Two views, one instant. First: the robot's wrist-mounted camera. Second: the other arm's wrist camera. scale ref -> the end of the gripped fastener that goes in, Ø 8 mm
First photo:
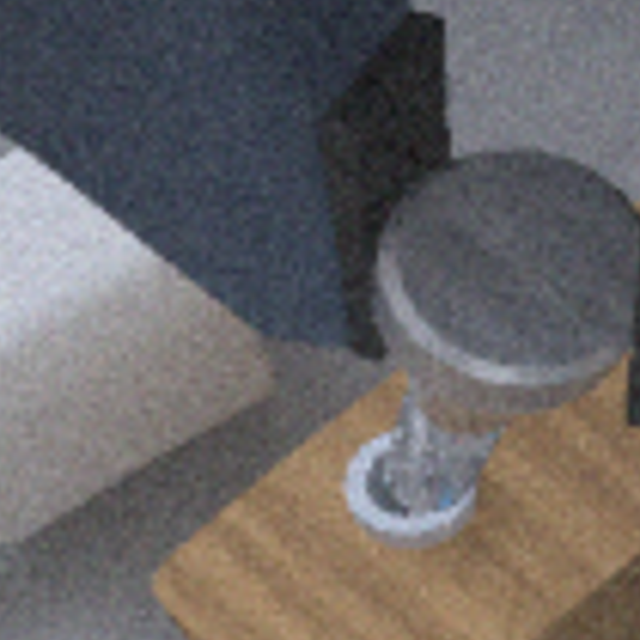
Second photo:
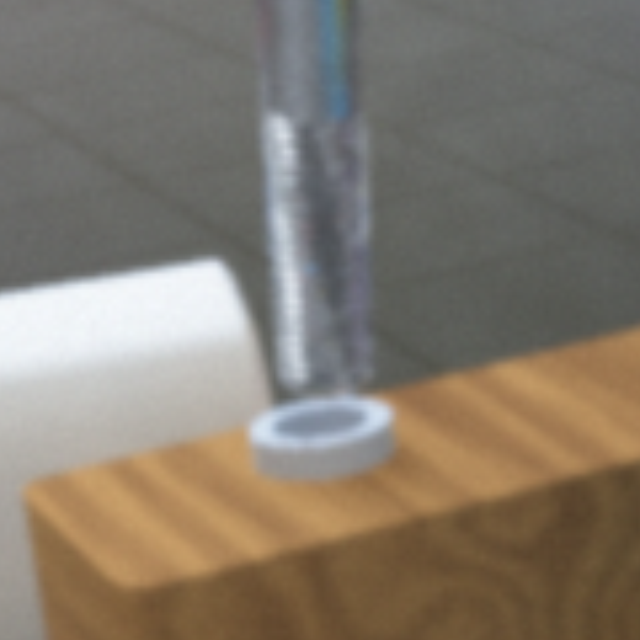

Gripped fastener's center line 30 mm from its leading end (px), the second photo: (310, 57)
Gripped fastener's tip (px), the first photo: (428, 472)
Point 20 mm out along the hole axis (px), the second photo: (288, 191)
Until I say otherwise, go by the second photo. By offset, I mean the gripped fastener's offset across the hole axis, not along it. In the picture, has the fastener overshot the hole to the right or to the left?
It has overshot to the right.
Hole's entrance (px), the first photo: (410, 479)
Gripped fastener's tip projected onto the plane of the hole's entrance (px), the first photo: (435, 500)
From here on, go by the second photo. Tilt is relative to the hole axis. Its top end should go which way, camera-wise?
Away from the camera.
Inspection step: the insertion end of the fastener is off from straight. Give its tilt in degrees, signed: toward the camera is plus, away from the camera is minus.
-19.9°
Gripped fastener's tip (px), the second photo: (325, 370)
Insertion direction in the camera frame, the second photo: [0.13, 0.96, 0.27]
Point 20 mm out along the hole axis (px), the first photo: (380, 360)
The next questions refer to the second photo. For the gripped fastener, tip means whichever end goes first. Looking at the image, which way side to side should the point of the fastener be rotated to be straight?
Right
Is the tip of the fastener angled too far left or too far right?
Too far left
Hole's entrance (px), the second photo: (320, 422)
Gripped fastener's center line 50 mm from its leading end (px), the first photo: (520, 266)
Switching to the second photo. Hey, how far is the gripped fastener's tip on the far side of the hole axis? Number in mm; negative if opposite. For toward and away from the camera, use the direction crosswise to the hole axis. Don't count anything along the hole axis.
-3.2
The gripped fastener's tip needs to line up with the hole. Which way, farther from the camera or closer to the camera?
Farther
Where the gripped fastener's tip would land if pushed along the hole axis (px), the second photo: (334, 432)
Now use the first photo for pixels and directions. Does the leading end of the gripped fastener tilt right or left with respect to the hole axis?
Left
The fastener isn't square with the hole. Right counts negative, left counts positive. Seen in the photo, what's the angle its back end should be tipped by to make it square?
8.1°
